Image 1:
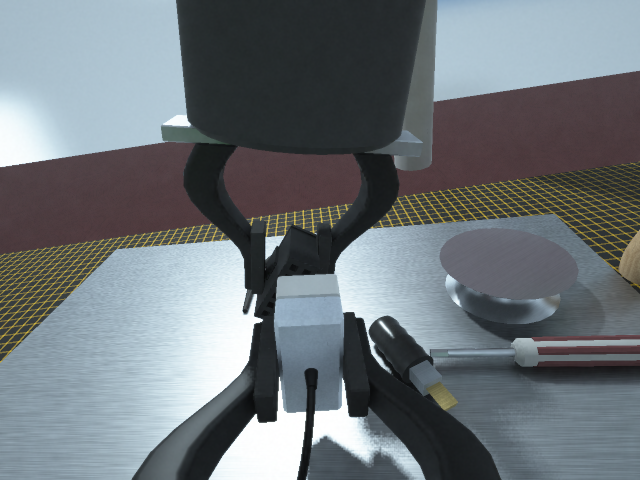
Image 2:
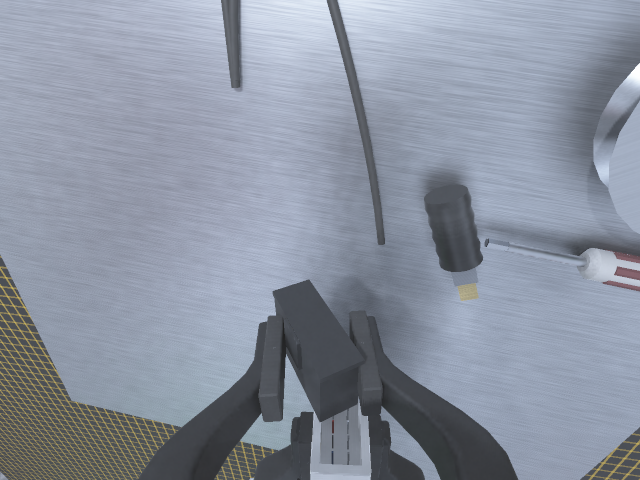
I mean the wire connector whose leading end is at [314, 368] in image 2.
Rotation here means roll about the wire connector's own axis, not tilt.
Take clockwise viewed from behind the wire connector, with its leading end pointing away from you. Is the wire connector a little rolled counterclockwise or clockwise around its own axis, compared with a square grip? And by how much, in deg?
23° counterclockwise
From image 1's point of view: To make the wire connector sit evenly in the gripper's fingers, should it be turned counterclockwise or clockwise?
Counterclockwise
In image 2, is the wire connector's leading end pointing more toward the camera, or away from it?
Away
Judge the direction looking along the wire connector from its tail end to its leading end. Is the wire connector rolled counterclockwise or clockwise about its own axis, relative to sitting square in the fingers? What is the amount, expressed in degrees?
23° counterclockwise
